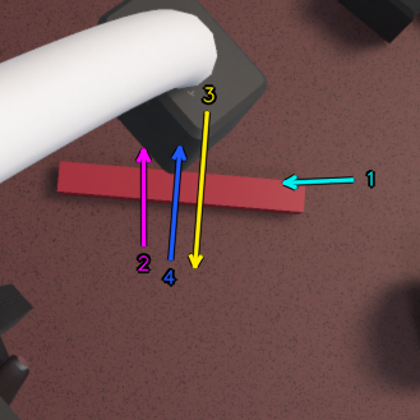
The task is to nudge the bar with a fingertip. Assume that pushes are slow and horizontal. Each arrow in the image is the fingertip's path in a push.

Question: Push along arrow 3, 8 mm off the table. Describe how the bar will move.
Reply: It slides, and turns clockwise by about 45° (seen from above).

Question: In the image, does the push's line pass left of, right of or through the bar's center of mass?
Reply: Right of it

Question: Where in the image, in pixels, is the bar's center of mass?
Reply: (180, 188)

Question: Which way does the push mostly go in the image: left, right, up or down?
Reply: down

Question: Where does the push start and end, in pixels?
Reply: From (207, 112) to (195, 266)
